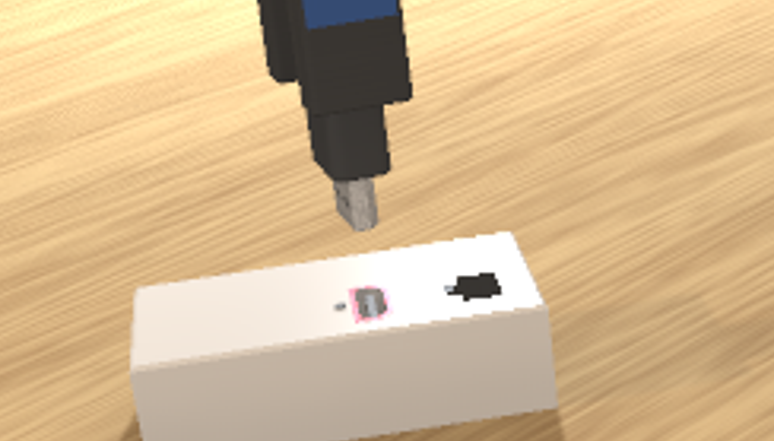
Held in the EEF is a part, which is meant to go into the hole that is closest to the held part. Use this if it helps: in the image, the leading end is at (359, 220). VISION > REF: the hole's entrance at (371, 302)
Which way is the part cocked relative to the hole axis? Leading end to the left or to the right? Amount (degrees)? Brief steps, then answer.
Leading end at (359, 220)
10 mm back along its center line: (351, 161)
If it were straight, that would be at (351, 162)
The difference has a component of 0.0 px to the right
At about 6.17 px/mm, that's 0.0 / 6.17 = 0.0 mm
Its top leans asin(0.0 / 10) = 0° that way
=> 0°
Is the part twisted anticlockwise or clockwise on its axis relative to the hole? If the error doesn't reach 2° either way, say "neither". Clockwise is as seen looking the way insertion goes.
Anticlockwise
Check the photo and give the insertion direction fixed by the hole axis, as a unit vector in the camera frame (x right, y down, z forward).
[0.11, 0.90, 0.42]
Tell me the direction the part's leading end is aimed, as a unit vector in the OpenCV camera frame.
[0.12, 0.92, 0.36]
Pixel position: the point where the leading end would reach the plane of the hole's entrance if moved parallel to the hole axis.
(370, 302)
